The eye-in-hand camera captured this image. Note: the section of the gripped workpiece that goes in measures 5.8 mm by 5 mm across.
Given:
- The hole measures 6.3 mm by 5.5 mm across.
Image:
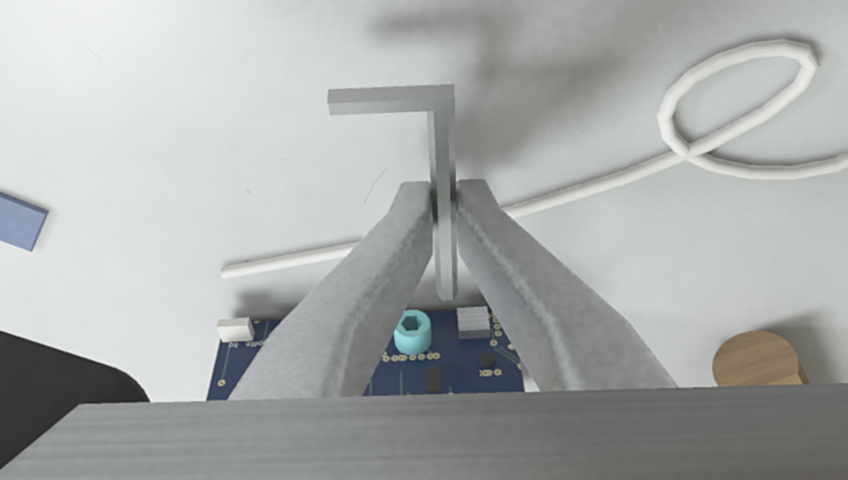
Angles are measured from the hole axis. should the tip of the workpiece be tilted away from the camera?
no

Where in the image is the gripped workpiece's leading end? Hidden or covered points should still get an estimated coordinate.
(447, 293)

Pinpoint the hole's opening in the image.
(411, 323)

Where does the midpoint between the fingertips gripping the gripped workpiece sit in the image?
(444, 204)

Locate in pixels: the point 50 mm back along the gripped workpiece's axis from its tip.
(442, 152)

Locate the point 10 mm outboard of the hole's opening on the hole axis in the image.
(409, 300)

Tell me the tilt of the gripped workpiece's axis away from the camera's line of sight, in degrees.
38 degrees

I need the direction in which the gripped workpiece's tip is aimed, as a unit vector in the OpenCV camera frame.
[0.05, 0.68, 0.73]

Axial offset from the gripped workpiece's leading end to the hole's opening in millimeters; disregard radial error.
12 mm

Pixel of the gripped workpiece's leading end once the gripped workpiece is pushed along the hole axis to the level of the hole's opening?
(448, 321)

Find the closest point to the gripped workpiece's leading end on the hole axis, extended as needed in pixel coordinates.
(408, 295)
